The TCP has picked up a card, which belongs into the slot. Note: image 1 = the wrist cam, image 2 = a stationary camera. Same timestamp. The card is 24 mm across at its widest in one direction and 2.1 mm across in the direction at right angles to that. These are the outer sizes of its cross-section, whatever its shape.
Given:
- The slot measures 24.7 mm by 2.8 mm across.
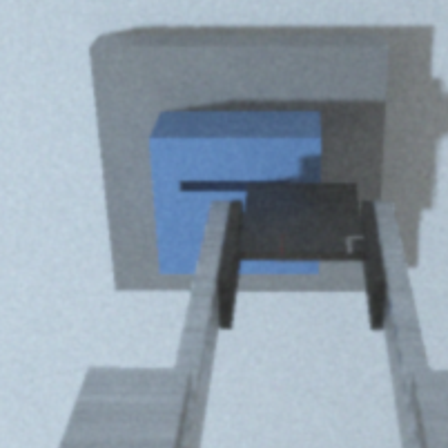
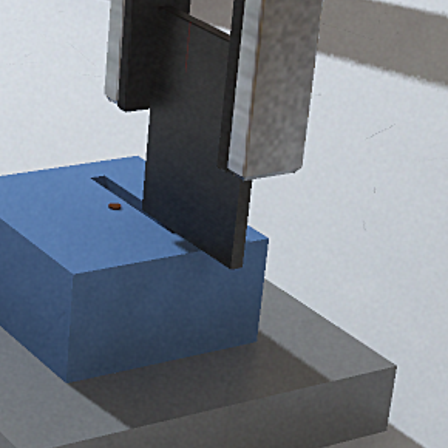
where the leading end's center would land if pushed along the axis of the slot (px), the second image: [190, 239]
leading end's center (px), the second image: [190, 238]
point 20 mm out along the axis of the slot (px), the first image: [227, 226]
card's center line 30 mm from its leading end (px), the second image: [209, 42]
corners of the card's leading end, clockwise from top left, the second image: [141, 210], [153, 208], [242, 268], [230, 270]
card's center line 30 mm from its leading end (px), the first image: [301, 252]
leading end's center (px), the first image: [301, 187]
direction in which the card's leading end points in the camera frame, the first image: [0.02, -0.45, 0.90]
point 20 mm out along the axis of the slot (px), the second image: [147, 79]
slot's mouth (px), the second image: [137, 203]
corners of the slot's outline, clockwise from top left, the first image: [178, 180], [290, 180], [290, 191], [179, 191]
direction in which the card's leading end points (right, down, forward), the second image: [-0.06, 0.89, 0.45]
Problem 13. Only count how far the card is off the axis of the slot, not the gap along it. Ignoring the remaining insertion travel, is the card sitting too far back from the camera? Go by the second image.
No.
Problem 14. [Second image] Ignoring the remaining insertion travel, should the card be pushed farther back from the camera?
Yes.
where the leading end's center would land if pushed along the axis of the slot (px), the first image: [301, 186]
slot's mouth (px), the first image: [234, 186]
